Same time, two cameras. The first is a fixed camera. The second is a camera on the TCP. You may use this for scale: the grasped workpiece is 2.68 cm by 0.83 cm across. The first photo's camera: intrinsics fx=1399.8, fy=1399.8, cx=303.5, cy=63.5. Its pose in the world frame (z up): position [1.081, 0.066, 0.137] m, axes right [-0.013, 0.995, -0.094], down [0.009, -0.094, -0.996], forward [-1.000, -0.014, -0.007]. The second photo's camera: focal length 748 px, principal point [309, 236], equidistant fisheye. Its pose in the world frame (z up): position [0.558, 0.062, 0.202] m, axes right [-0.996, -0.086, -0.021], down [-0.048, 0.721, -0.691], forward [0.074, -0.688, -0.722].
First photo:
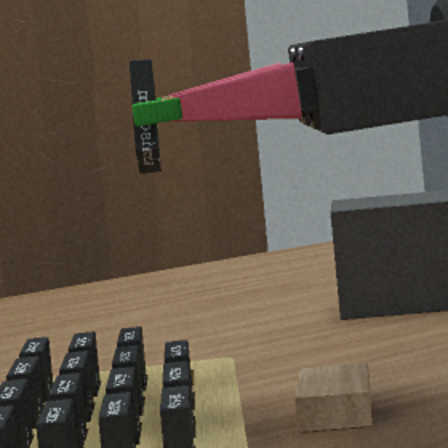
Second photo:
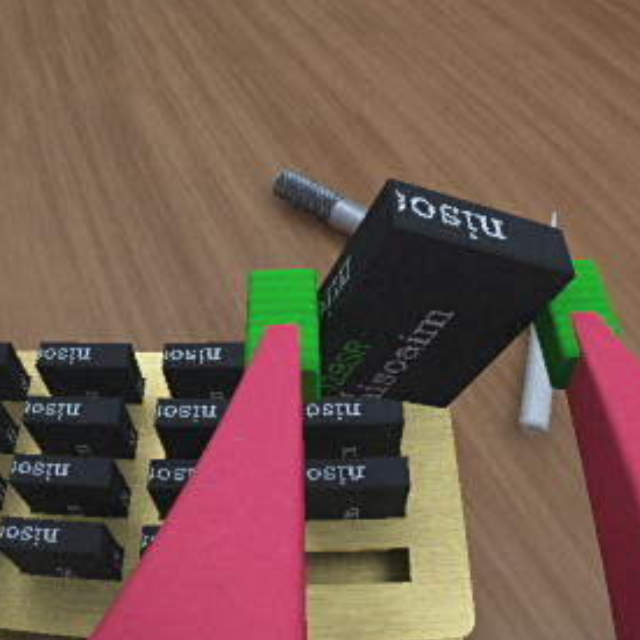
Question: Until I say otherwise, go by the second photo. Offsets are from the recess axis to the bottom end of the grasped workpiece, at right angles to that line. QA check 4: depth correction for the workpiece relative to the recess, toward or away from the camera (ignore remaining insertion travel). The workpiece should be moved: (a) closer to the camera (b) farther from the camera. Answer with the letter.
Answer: a
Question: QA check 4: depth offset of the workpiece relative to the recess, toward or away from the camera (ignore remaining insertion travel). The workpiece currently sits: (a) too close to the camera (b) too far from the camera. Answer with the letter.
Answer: b
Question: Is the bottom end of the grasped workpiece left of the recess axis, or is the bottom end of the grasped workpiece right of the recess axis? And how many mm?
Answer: left, 0.7 mm
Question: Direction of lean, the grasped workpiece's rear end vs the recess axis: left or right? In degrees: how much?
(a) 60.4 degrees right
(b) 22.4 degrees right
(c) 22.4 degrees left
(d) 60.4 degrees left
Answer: b
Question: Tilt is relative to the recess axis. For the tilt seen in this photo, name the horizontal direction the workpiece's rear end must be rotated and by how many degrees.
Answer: Left, 22.4°
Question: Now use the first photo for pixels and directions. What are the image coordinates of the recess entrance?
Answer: [181, 378]
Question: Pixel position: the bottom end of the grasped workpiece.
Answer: [148, 162]
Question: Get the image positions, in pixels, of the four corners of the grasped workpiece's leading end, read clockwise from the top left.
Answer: [137, 152], [156, 150], [159, 172], [140, 173]
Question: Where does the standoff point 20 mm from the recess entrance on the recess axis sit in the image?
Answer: [176, 325]
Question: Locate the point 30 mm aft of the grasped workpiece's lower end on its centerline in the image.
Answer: [143, 88]
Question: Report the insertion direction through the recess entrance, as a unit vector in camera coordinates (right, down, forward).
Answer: [0.09, 1.00, 0.01]
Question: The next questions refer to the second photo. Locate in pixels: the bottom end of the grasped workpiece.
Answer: [367, 375]
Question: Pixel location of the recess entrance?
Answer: [354, 566]
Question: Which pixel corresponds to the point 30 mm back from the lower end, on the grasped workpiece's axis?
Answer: [462, 258]
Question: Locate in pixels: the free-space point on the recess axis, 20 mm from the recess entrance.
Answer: [356, 539]
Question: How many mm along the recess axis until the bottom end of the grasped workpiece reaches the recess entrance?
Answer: 82.4 mm
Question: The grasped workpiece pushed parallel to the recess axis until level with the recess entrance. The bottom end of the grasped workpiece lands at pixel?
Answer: [352, 550]
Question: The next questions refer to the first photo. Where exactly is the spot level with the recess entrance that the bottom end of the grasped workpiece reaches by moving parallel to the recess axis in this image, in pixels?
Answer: [169, 380]
